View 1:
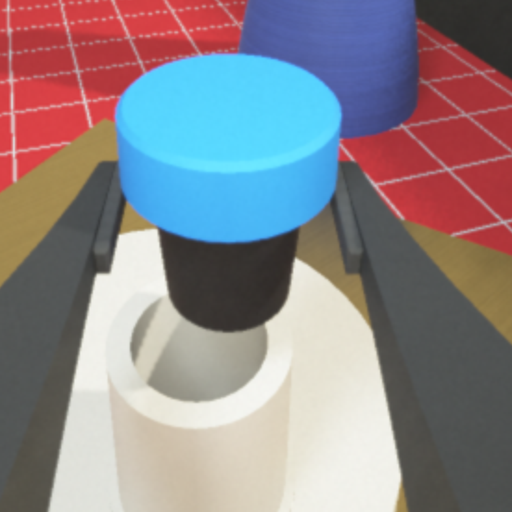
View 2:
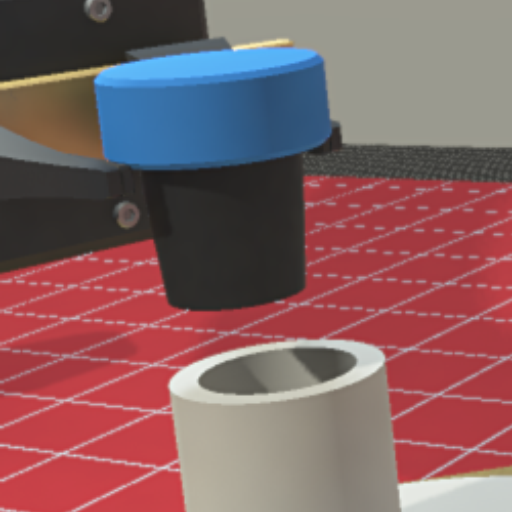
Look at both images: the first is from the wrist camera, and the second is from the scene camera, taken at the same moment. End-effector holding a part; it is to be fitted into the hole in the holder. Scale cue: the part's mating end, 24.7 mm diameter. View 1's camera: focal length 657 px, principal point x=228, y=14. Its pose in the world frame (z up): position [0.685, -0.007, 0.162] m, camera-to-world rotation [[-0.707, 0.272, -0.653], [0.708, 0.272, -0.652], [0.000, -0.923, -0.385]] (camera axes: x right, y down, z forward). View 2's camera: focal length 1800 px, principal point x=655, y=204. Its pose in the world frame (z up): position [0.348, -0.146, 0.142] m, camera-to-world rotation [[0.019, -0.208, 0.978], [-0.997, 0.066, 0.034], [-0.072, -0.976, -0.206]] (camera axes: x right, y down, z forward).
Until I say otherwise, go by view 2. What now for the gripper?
Move the part 4.9 mm right and 2.3 mm away from the camera. Then slide it straight in.
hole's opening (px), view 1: x=199, y=338
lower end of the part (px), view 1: x=228, y=281
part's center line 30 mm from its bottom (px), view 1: x=228, y=136
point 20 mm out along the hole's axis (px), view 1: x=197, y=254
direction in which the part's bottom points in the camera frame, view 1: [0.00, 0.92, 0.38]
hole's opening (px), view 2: x=278, y=370
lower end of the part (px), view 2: x=237, y=292
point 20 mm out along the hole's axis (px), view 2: x=263, y=250
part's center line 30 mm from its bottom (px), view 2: x=214, y=105
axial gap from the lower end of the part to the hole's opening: 14.2 mm
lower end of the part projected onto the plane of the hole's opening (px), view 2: x=247, y=378
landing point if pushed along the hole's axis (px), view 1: x=228, y=340
